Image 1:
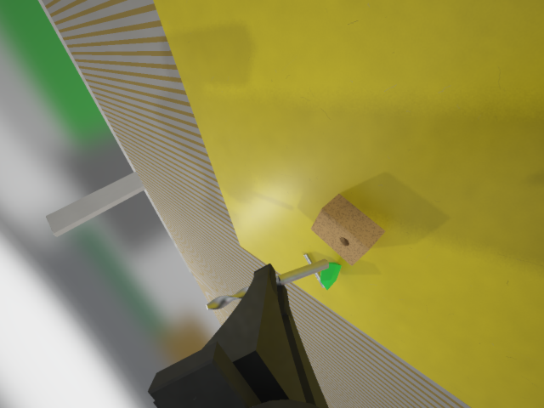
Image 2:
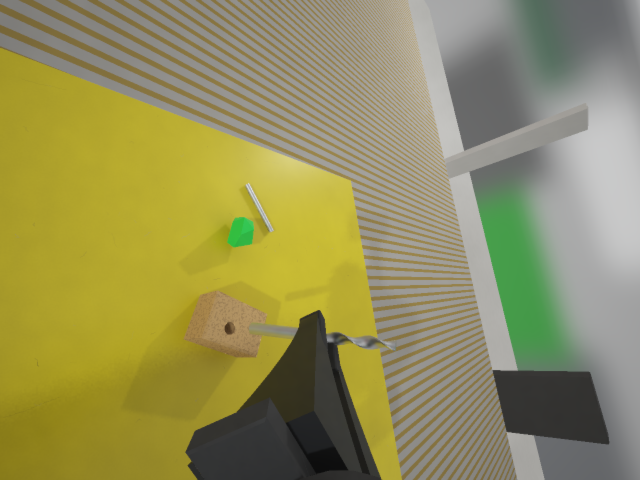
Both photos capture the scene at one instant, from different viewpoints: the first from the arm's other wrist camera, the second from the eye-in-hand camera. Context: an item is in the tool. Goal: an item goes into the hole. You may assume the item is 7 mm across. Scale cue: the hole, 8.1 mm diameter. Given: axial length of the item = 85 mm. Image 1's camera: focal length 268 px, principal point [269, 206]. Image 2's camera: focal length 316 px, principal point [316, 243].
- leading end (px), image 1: [326, 263]
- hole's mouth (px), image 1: [344, 241]
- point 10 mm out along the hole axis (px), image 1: [336, 249]
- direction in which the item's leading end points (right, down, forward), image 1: [0.90, -0.23, 0.36]
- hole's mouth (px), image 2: [230, 328]
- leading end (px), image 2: [251, 328]
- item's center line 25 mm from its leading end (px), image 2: [288, 332]
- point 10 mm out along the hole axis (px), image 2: [239, 327]
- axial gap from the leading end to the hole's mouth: 0.025 m
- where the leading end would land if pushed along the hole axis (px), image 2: [227, 330]
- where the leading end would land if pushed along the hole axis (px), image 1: [347, 242]

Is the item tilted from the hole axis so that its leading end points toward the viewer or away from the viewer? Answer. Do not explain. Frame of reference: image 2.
toward

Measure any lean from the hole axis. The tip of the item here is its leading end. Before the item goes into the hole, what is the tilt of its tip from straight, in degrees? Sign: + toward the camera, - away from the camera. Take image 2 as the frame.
+19°

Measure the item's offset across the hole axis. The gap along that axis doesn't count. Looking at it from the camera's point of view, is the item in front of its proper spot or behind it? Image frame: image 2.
front

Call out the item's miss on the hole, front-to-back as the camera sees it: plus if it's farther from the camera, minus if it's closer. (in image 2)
-2 mm

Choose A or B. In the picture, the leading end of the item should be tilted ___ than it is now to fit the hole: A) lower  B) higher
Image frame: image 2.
A

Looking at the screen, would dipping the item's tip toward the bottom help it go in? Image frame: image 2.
Yes
